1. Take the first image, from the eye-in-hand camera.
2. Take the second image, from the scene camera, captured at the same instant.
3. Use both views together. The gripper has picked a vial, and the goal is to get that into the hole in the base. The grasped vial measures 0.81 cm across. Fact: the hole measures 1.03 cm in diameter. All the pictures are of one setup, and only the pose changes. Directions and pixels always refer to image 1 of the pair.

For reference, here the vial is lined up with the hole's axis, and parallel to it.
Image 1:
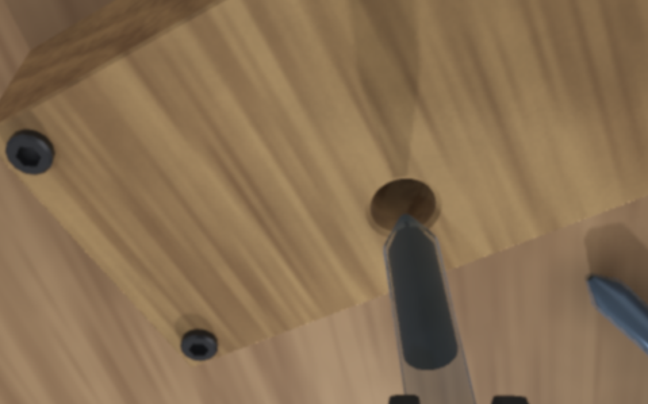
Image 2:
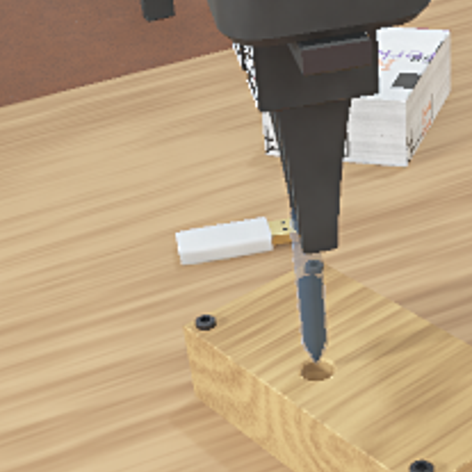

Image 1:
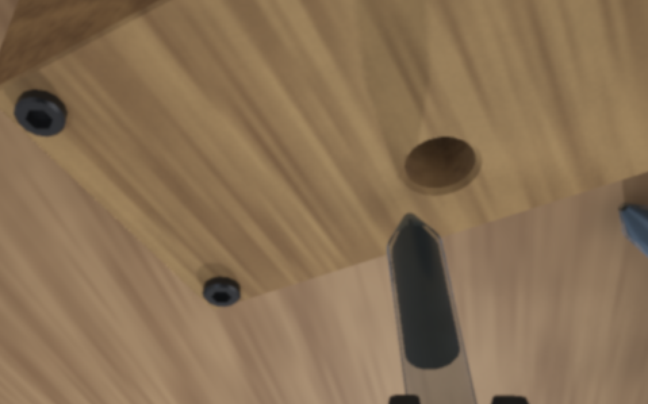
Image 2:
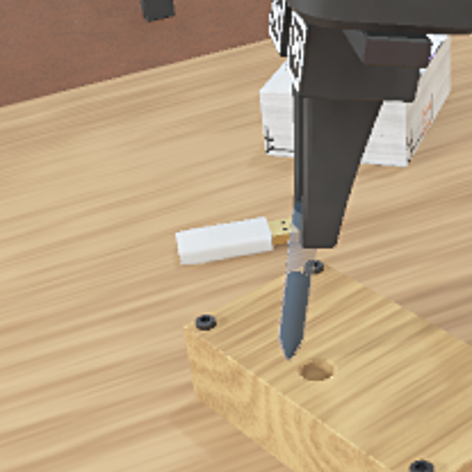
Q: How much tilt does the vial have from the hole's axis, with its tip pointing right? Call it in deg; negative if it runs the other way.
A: -2.0
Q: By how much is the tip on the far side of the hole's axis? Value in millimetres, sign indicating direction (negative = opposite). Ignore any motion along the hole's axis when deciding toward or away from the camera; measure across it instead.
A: +6.9
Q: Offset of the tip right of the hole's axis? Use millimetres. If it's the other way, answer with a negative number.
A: -5.5
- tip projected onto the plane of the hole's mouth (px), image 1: (407, 204)

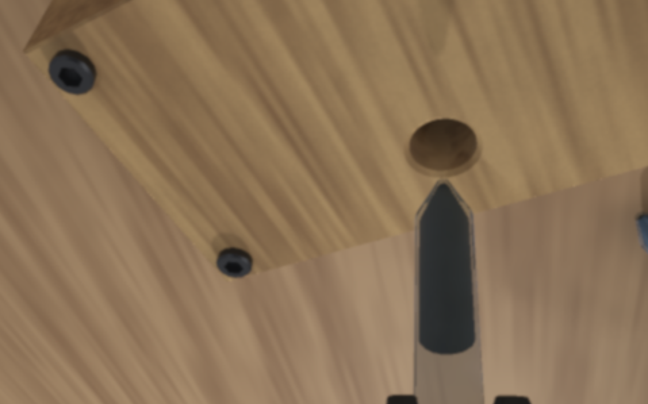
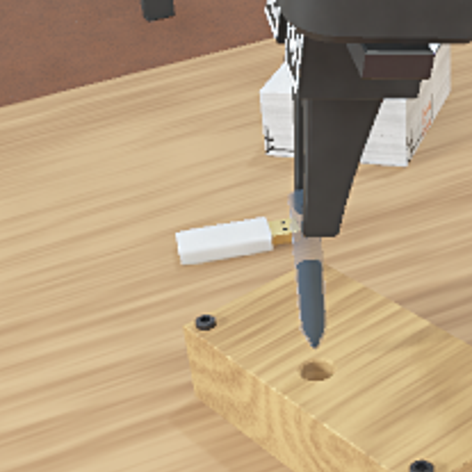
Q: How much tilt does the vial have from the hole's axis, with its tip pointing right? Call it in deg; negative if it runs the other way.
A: -0.1
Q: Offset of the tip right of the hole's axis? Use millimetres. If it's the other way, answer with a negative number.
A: -0.1
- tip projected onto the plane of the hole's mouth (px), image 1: (442, 148)

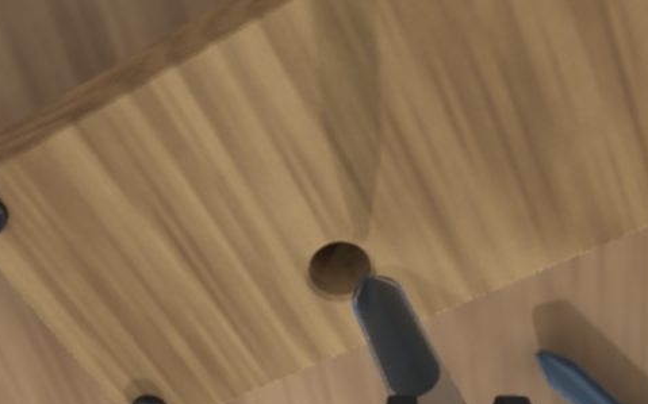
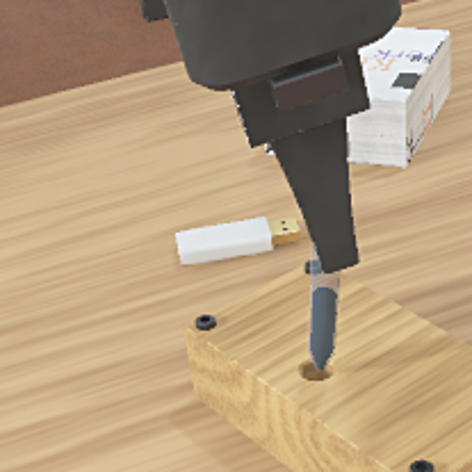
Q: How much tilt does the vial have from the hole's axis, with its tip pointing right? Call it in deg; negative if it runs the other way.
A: -7.5
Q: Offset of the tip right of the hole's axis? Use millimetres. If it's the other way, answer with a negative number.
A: +4.2
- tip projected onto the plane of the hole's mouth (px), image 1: (366, 270)

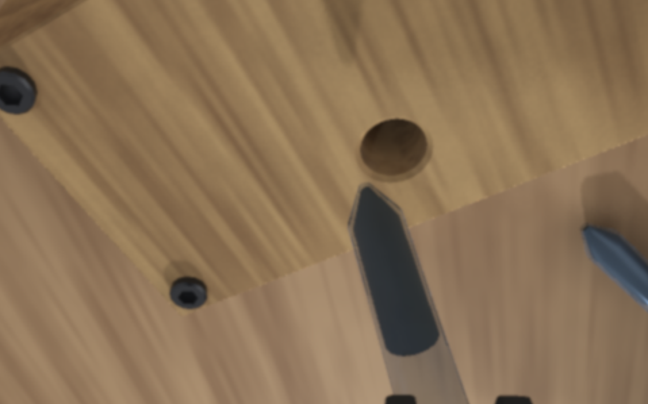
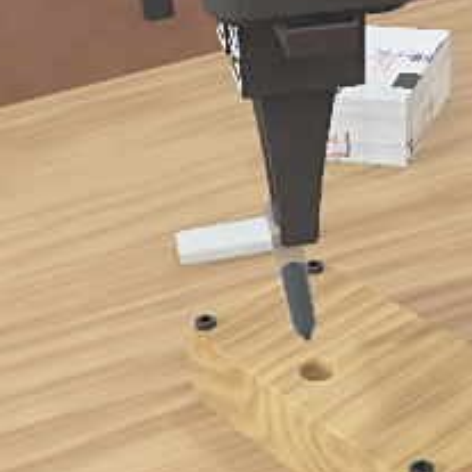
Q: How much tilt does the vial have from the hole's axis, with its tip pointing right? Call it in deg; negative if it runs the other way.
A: -7.1
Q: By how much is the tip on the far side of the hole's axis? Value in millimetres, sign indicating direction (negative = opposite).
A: +0.3
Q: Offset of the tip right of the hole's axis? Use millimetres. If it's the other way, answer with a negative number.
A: -5.0
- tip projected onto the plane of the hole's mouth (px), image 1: (361, 158)

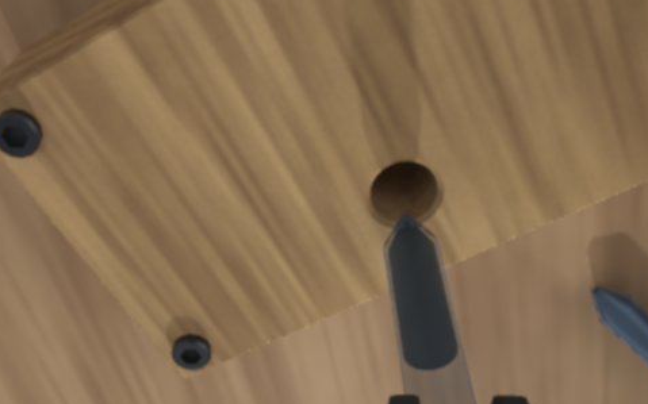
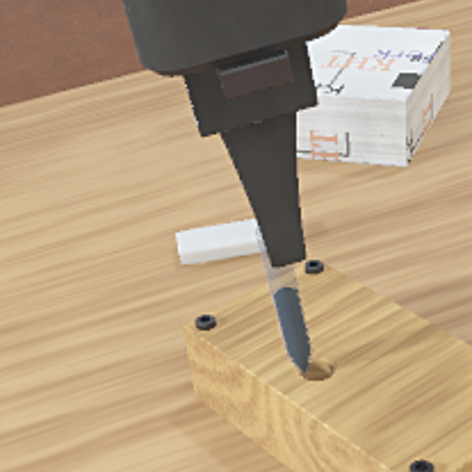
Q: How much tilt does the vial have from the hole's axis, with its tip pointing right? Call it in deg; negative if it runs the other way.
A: +3.1
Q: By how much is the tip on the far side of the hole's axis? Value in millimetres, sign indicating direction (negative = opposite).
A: +4.0
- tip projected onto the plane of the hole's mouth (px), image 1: (405, 218)
